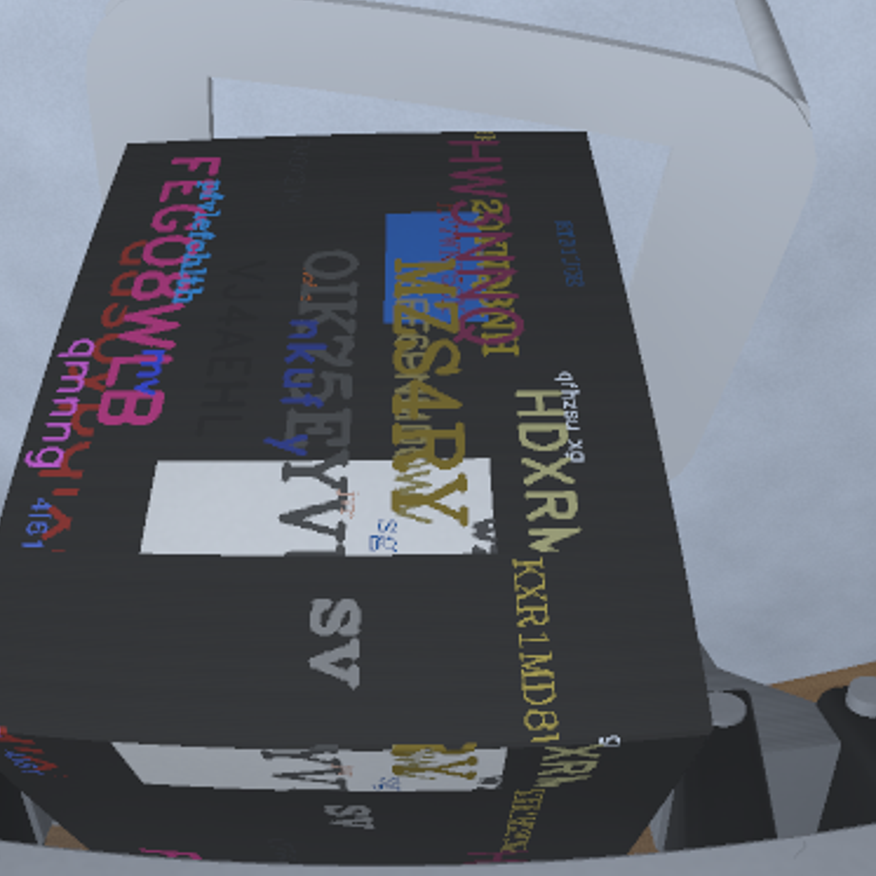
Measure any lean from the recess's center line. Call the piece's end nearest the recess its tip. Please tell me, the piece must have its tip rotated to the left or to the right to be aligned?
To the right.
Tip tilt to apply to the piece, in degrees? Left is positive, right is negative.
-8°
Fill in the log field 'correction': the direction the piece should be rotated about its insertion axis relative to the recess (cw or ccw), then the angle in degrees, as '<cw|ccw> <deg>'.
cw 6
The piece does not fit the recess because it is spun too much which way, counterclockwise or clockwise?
counterclockwise
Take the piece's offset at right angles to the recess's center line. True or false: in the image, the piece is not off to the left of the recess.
False
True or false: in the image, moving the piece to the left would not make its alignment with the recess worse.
False
